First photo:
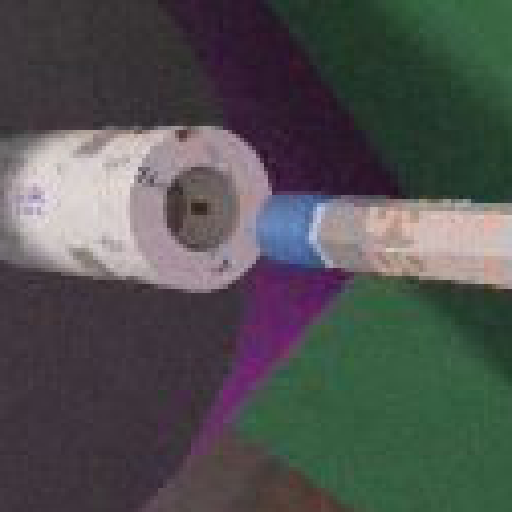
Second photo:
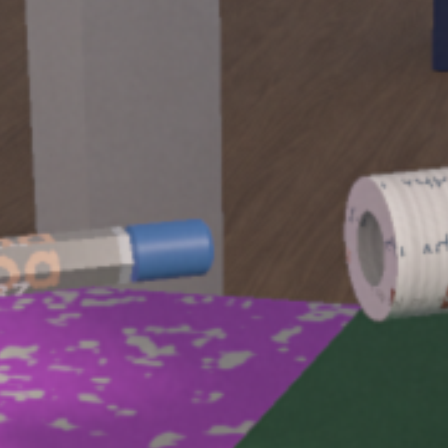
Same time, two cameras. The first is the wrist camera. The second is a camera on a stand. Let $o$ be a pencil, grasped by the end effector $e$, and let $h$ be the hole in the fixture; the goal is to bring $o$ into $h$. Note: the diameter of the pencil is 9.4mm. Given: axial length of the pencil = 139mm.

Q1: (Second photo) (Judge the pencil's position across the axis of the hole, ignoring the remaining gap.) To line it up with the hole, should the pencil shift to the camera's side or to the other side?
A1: the other side
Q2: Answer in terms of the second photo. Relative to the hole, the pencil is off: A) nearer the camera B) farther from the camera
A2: A
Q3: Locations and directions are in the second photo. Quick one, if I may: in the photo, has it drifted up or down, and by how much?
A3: Up, 3.5 mm
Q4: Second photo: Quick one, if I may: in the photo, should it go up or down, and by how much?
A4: Down, 3.5 mm
